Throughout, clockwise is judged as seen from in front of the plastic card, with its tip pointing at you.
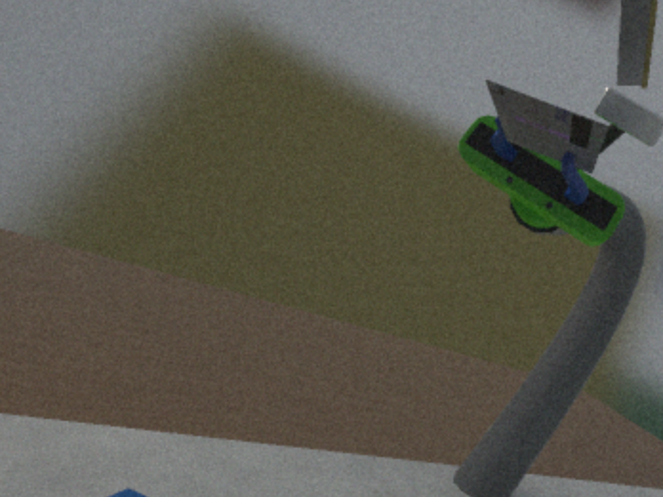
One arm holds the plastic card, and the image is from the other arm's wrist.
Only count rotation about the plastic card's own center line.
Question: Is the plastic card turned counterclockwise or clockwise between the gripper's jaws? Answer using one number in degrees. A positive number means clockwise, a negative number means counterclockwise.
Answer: -11

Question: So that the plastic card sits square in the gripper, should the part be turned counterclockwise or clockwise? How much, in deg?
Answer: 11 degrees clockwise
